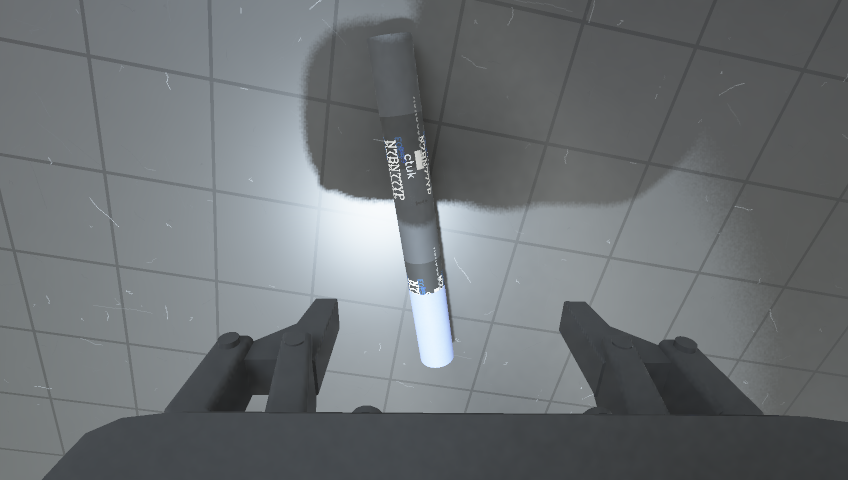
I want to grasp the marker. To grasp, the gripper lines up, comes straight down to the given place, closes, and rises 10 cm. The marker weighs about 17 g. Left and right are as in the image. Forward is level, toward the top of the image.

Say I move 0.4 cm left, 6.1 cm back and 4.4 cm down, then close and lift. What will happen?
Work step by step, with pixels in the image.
Open fingertips: (359, 371) and (501, 372)
Their height above the table: 2.1 cm
Way in: clear.
Between the pads: nothing. They close 0.4 cm short of it.
Answer: The fingers miss it, and close on air.
